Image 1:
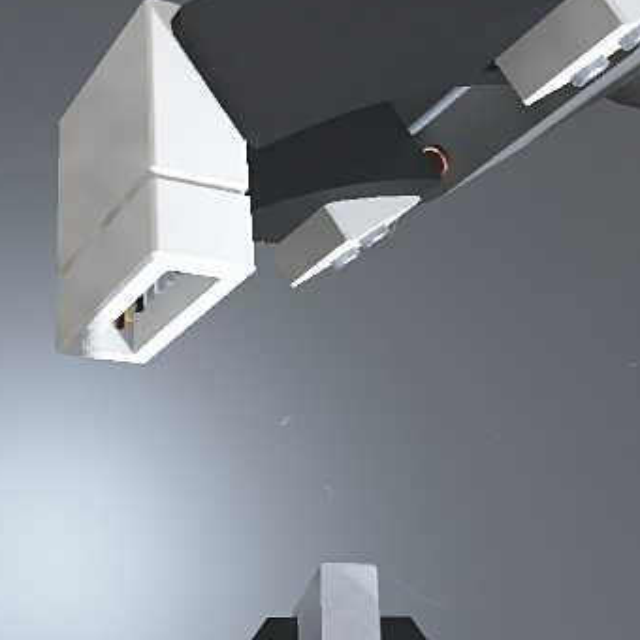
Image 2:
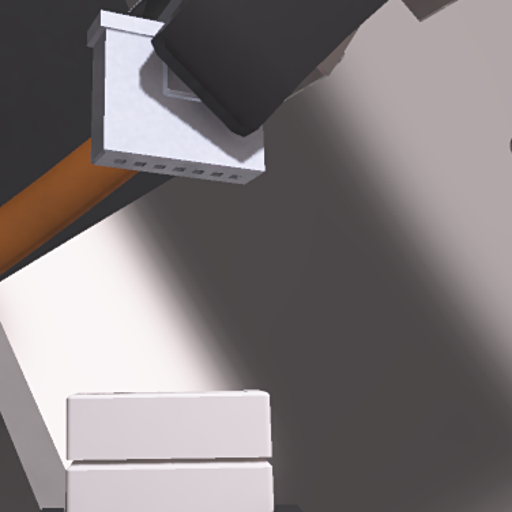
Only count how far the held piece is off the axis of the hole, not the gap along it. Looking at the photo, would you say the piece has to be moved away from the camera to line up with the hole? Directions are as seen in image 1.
No

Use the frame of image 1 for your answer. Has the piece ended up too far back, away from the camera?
Yes

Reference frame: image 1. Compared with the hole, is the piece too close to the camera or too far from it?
Too far

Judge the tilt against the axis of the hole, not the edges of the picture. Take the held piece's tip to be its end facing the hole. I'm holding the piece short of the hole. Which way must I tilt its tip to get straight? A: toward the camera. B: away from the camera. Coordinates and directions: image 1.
A

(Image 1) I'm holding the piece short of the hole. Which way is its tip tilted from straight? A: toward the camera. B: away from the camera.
B

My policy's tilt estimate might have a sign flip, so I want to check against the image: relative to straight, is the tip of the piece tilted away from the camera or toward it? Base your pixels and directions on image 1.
The tip is tilted away from the camera.

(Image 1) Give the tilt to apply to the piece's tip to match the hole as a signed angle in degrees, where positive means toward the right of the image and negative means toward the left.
-4°

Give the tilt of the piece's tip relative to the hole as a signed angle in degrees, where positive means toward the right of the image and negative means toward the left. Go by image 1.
+4°

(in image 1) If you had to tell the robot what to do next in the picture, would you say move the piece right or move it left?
I'd say move it left.

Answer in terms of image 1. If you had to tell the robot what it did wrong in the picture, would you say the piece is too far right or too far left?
I'd say it's too far right.
